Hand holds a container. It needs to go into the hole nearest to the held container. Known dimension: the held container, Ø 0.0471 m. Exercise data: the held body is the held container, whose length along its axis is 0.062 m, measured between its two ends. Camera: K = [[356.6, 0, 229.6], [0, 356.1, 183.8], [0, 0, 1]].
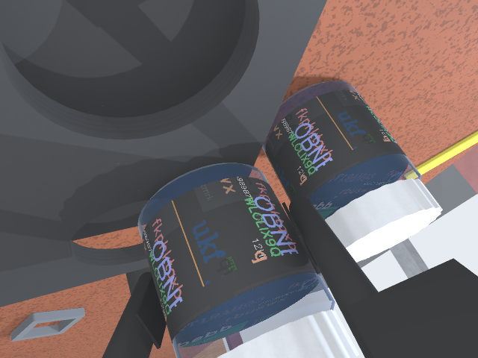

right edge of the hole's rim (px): (202, 214)
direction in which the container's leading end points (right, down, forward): [-0.38, -0.78, 0.51]
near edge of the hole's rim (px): (123, 205)
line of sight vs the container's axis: 61°
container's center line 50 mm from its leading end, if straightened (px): (259, 348)
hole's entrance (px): (139, 235)
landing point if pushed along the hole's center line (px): (202, 200)
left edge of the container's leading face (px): (144, 224)
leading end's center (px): (203, 203)
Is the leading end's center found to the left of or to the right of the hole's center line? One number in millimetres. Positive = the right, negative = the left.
+24.8
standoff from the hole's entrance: 1.3 mm
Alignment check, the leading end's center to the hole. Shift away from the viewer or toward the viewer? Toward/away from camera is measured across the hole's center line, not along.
away
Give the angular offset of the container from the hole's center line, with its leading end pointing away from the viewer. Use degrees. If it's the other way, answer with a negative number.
+3
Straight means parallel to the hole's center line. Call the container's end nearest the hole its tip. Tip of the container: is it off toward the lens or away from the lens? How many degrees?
Away from the lens, 3°
